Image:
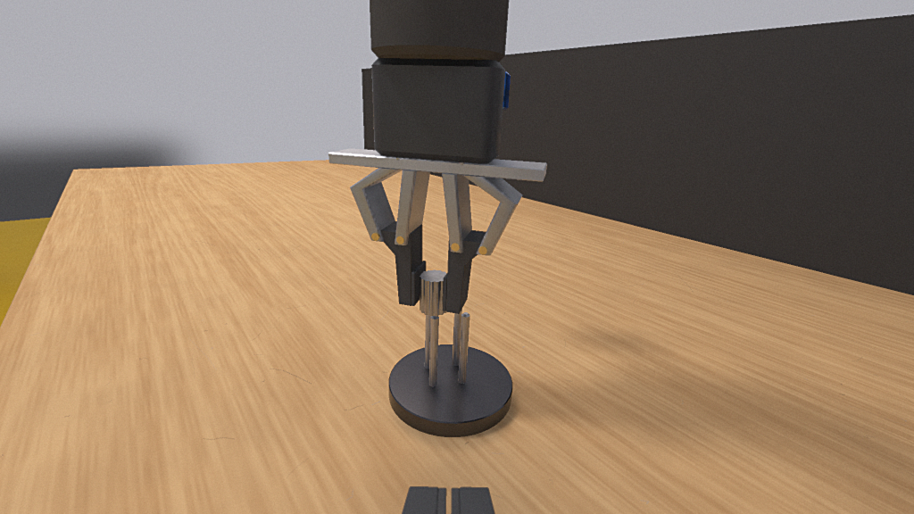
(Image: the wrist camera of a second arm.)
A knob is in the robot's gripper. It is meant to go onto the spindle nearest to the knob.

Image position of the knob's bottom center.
[433, 309]
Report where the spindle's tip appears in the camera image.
[434, 315]
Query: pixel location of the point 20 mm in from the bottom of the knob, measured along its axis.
[434, 279]
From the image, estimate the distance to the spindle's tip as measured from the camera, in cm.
25.4 cm
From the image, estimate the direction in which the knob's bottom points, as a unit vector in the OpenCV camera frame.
[-0.04, 0.93, 0.36]
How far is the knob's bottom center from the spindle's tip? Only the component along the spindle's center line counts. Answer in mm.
5.1 mm
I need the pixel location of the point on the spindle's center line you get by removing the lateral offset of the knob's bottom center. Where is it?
[435, 308]
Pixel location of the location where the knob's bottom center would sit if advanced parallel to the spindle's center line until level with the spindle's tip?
[433, 316]
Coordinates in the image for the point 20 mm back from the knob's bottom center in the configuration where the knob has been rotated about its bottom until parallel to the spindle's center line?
[434, 279]
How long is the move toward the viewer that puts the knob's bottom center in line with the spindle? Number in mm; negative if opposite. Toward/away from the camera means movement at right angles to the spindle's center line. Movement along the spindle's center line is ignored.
-1.1
